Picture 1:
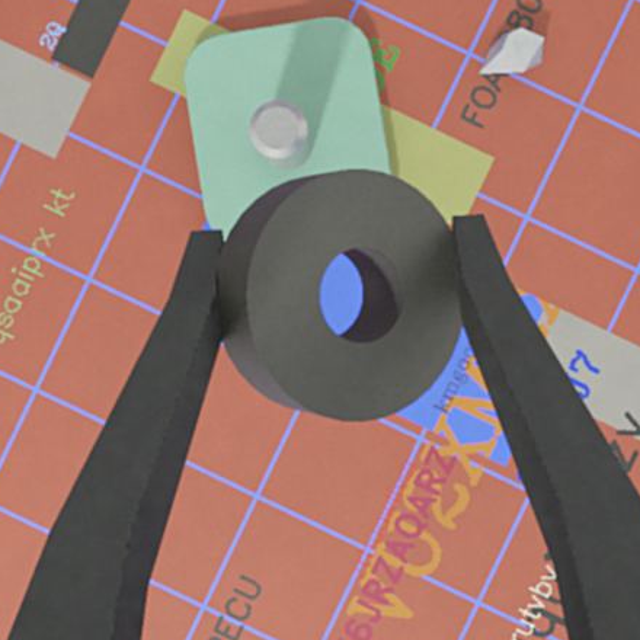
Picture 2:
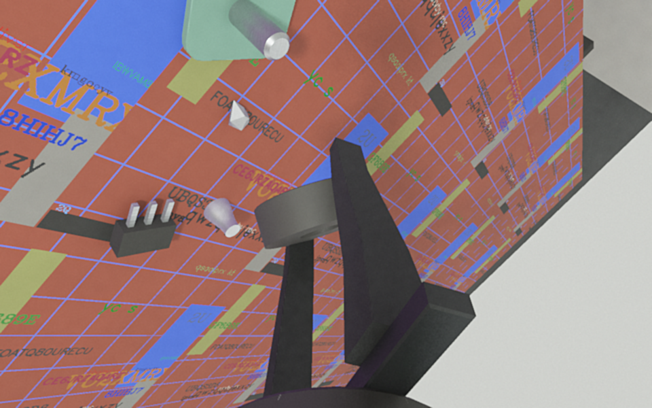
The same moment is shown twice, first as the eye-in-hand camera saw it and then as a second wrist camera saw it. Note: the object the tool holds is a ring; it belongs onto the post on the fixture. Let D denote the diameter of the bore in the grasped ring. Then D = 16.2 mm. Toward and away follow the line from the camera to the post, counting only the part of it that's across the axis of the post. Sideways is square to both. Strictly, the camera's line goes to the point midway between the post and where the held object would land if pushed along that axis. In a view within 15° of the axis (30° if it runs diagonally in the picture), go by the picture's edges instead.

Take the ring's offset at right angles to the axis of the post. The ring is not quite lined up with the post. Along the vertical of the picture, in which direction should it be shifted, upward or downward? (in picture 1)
Upward
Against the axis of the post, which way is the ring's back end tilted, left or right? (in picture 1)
Right
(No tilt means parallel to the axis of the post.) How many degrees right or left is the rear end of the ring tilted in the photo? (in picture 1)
30.1° right.
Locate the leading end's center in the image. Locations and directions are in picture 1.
[323, 293]
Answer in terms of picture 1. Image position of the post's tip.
[277, 128]
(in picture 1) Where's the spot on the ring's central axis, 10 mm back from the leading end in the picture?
[350, 294]
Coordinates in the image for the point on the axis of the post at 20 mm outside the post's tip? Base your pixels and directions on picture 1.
[270, 117]
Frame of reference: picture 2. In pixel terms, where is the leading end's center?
[309, 194]
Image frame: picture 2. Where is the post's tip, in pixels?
[279, 48]
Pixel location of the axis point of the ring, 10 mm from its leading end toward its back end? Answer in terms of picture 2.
[317, 220]
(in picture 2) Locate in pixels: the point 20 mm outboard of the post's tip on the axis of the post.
[302, 70]
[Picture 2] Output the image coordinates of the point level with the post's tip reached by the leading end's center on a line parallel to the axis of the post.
[198, 68]
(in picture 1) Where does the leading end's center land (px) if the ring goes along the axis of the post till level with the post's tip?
[335, 284]
